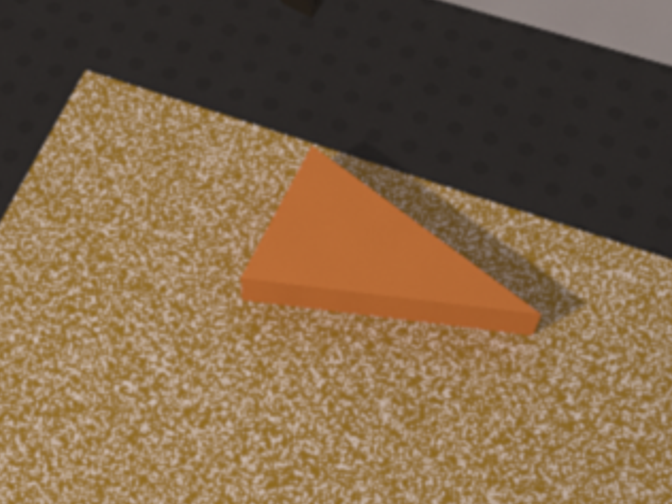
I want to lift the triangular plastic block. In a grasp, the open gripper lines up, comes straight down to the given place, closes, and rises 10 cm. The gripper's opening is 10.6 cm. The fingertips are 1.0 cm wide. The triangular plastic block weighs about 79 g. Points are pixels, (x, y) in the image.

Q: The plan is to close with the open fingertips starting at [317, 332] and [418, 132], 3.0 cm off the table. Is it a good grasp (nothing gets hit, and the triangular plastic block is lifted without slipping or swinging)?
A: No.
